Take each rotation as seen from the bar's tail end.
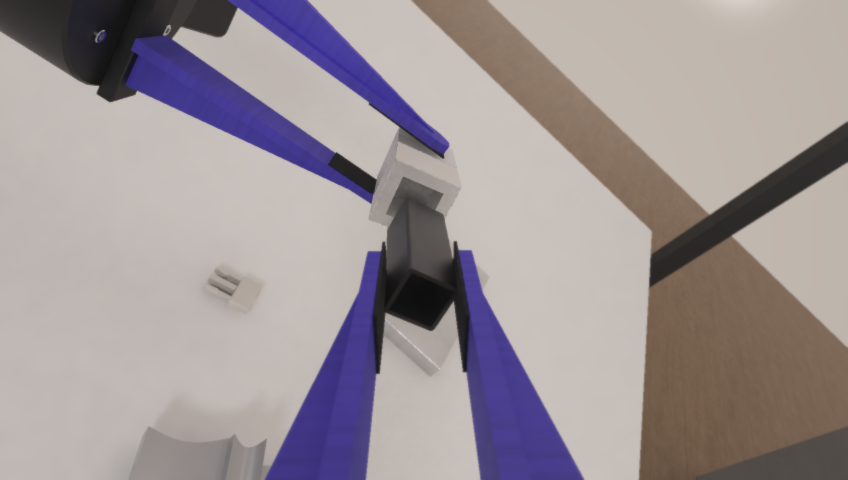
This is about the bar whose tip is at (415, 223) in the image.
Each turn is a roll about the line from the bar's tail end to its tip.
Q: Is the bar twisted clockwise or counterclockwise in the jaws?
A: Clockwise
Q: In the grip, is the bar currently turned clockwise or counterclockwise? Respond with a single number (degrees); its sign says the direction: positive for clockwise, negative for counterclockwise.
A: 29
